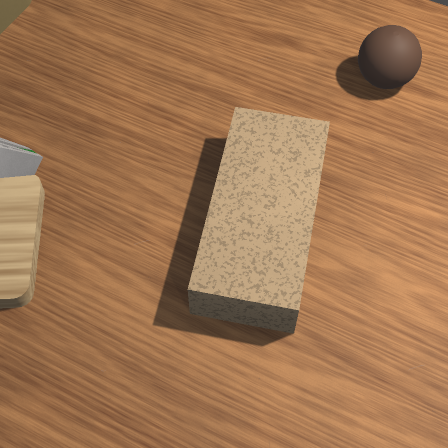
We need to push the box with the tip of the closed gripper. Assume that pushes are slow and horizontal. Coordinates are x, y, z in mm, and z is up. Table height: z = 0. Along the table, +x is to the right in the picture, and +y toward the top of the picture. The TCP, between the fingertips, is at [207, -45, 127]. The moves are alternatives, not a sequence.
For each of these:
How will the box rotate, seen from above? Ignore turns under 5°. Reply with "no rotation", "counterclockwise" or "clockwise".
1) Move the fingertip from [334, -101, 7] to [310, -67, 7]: clockwise
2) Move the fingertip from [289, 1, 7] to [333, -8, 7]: no rotation
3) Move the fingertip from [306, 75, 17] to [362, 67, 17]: clockwise
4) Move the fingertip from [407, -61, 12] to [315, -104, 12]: clockwise
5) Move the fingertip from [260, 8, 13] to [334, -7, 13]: no rotation
